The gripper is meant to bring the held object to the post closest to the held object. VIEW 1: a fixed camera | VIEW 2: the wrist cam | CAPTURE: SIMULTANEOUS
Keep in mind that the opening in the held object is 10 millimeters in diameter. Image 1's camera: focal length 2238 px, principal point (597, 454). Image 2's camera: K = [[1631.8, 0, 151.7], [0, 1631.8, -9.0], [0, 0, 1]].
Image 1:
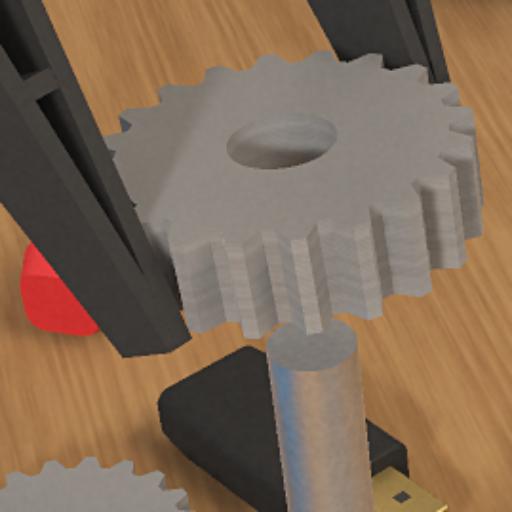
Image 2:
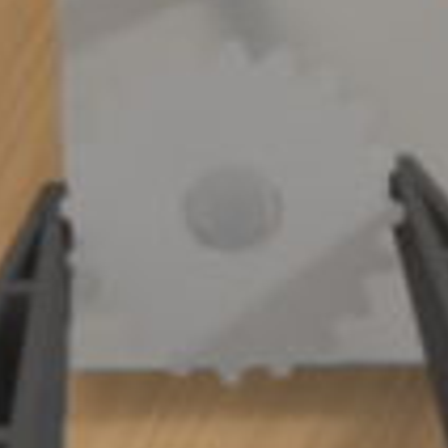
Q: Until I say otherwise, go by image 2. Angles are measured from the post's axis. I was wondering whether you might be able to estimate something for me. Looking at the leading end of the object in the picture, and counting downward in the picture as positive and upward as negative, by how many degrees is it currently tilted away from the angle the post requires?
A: -4.1°

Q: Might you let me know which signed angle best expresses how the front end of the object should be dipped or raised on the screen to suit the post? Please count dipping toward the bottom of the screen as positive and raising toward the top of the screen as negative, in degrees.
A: +4.1°

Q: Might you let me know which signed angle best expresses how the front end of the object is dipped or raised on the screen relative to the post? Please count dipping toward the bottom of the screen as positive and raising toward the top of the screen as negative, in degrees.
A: -4.1°
